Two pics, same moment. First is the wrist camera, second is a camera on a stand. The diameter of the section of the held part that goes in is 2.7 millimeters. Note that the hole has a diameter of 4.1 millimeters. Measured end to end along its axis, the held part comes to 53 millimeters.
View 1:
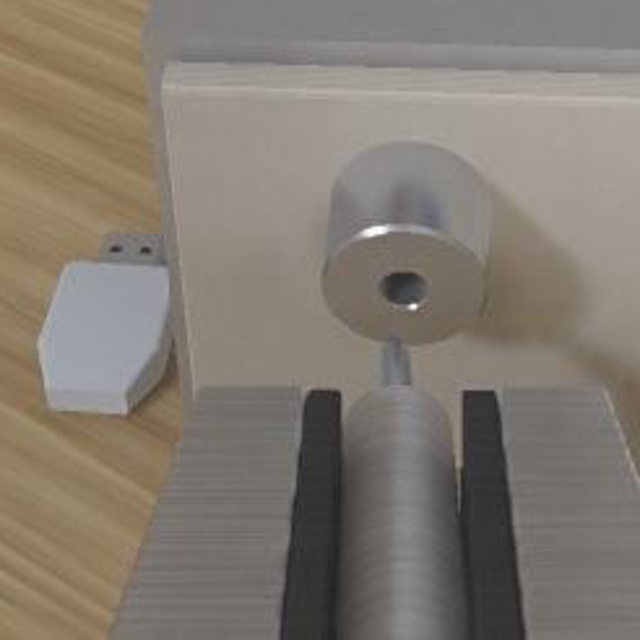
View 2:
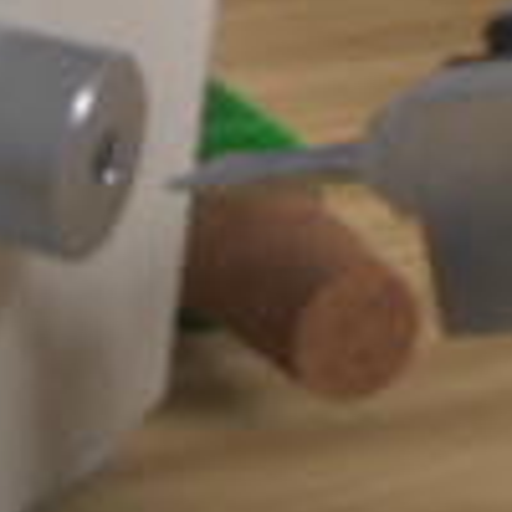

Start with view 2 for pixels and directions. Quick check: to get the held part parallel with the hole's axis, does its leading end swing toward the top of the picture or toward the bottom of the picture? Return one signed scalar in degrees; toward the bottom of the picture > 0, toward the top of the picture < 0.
-20
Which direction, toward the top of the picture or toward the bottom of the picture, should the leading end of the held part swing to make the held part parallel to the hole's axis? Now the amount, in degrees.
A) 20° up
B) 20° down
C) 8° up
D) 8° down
A
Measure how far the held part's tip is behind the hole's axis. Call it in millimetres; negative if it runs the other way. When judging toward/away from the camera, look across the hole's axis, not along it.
-0.4
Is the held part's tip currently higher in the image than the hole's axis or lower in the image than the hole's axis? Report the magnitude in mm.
0.7 mm lower
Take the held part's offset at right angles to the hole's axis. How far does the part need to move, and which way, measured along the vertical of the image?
0.7 mm toward the top
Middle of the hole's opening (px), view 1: [404, 290]
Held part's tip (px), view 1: [393, 334]
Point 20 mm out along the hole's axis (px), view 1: [391, 483]
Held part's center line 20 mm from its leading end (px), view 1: [397, 463]
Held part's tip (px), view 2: [164, 185]
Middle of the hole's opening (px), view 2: [105, 159]
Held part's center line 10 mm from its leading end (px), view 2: [308, 168]
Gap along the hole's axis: 4.6 mm
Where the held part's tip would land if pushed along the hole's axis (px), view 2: [100, 168]
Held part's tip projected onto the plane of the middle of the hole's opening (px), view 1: [396, 294]
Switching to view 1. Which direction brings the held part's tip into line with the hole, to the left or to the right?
Right
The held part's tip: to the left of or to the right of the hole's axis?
Left
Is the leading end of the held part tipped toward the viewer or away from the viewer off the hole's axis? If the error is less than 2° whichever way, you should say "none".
Away
